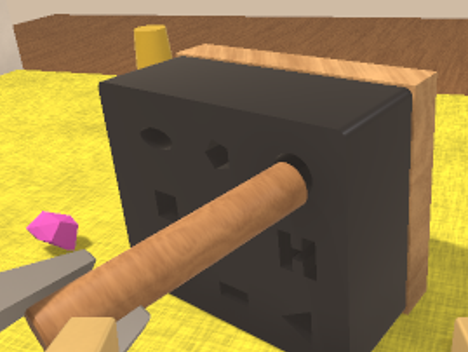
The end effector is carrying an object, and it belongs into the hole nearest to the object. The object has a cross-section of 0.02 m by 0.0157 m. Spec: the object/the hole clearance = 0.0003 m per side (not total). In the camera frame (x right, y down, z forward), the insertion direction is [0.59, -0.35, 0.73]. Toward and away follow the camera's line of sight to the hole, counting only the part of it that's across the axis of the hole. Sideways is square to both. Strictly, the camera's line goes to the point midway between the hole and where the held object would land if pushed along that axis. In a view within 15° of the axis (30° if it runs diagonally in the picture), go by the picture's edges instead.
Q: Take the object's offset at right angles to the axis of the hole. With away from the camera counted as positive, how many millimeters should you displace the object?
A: 1.9 mm
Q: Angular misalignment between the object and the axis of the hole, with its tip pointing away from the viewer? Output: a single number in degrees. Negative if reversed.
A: -12
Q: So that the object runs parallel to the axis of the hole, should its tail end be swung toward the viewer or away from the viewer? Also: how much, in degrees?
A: 12° toward
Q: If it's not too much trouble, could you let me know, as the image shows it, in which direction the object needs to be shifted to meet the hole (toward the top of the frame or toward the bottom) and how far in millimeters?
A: Toward the top of the frame, 2.3 mm
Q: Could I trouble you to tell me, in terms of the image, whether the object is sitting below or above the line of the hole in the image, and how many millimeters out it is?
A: Below, 2.3 mm
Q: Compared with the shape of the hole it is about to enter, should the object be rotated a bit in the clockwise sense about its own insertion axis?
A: No
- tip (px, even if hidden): [291, 183]
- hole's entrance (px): [292, 175]
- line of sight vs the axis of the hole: 45°
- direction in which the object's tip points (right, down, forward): [0.72, -0.40, 0.57]
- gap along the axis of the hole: 4.5 mm
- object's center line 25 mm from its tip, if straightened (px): [253, 209]
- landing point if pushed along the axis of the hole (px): [297, 178]
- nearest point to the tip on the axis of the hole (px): [285, 180]
